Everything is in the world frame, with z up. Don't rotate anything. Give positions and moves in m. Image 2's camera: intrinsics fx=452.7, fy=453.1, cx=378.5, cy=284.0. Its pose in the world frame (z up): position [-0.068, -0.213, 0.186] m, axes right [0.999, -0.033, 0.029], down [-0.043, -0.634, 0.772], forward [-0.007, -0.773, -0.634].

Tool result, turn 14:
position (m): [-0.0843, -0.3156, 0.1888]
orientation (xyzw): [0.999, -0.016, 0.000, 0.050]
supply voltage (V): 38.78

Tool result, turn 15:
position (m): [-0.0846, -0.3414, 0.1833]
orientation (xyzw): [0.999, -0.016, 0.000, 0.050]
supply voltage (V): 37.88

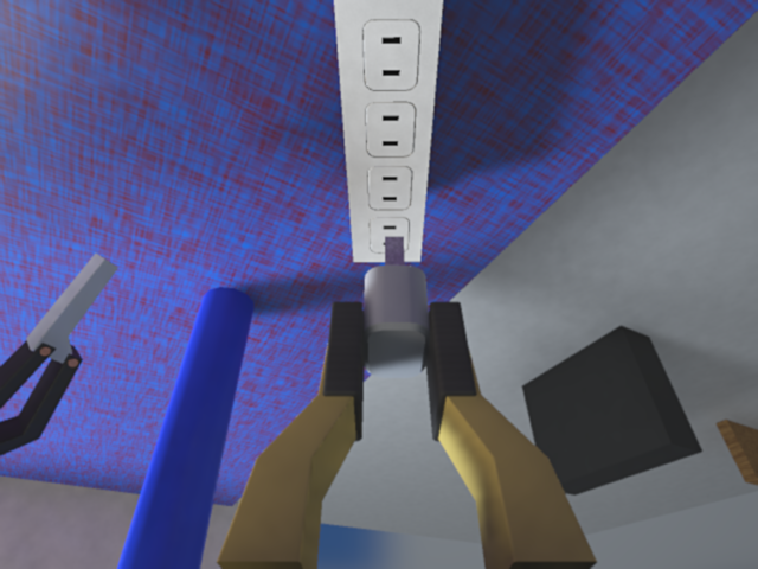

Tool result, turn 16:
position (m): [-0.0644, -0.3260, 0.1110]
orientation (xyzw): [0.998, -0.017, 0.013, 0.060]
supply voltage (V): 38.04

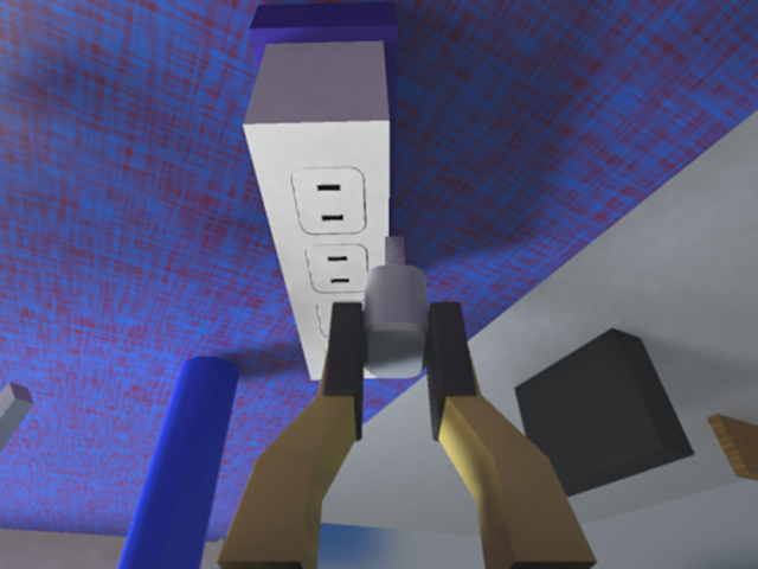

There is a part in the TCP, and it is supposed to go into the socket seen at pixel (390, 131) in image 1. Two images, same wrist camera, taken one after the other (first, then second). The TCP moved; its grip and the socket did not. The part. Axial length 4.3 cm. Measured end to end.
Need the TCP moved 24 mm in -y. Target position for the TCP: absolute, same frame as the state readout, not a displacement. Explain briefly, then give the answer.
Now at [-0.0644, -0.3260, 0.1110]
Move by [0.0000, -0.0240, 0.0000]
x: -0.0644 + 0.0000 = -0.0644
y: -0.3260 - 0.0240 = -0.3500
z: 0.1110 + 0.0000 = 0.1110
Answer: [-0.0644, -0.3500, 0.1110]

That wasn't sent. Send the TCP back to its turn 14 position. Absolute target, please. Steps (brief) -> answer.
Now at [-0.0644, -0.3260, 0.1110]
Move by [-0.0199, 0.0104, 0.0778]
x: -0.0644 - 0.0199 = -0.0843
y: -0.3260 + 0.0104 = -0.3156
z: 0.1110 + 0.0778 = 0.1888
Answer: [-0.0843, -0.3156, 0.1888]
